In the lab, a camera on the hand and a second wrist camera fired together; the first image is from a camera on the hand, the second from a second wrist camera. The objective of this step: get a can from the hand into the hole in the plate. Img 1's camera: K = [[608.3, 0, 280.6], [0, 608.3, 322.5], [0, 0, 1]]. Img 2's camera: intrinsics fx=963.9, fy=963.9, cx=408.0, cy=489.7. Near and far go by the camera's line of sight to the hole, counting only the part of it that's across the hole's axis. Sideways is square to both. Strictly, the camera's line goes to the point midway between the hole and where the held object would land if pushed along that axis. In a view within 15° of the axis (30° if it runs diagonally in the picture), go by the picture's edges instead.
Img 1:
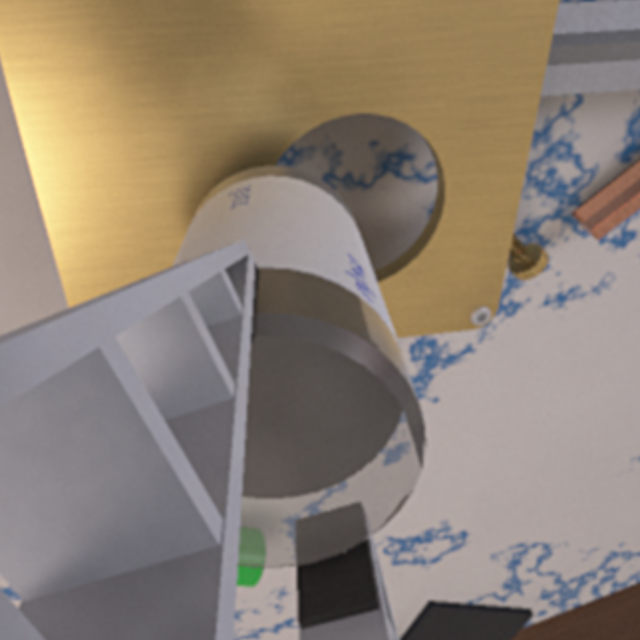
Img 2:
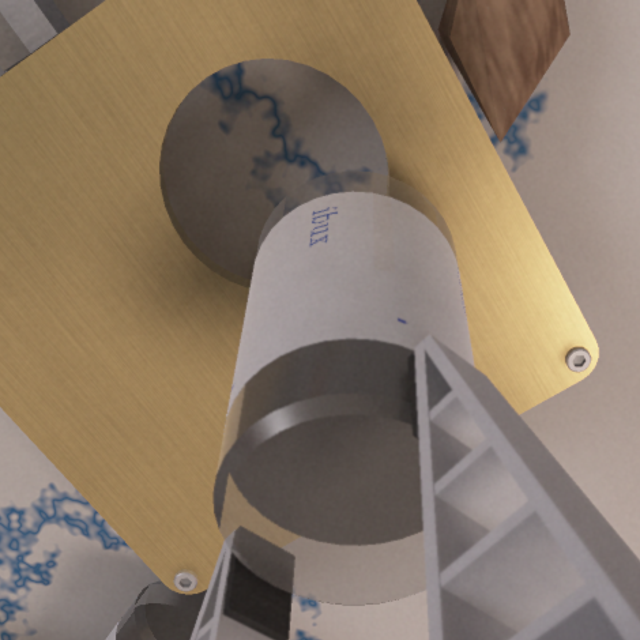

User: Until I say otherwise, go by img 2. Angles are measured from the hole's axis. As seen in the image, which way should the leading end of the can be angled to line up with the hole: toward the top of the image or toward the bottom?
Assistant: bottom
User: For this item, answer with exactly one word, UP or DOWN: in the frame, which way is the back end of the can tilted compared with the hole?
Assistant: DOWN
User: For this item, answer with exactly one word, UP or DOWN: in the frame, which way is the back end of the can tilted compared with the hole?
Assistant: DOWN
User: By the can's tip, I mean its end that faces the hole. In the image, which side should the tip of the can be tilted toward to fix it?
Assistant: Left
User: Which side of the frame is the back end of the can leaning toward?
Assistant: Left
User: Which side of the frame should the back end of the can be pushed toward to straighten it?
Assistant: Right
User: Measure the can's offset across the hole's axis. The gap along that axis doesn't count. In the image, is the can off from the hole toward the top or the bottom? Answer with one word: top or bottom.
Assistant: bottom
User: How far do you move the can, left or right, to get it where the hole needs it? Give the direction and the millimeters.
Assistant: 16.0 mm left
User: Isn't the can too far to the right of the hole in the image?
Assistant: Yes
